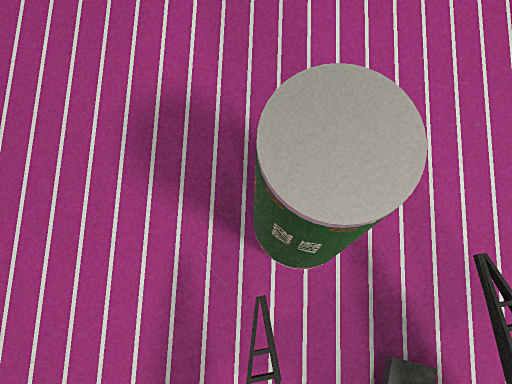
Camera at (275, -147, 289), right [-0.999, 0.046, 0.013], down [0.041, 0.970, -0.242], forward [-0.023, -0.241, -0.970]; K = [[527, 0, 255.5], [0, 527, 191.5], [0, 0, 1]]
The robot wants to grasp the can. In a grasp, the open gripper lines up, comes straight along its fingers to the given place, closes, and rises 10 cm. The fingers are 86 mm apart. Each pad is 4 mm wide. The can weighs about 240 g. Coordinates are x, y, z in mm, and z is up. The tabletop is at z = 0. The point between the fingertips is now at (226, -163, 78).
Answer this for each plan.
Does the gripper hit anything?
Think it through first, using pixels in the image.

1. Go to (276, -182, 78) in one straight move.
Path of the gripper's tip: (371, 274) to (242, 235)
Height above the table: 78 mm to 78 mm
After 43 mm, a finger hits the can at (372, 222).
Answer: Yes.
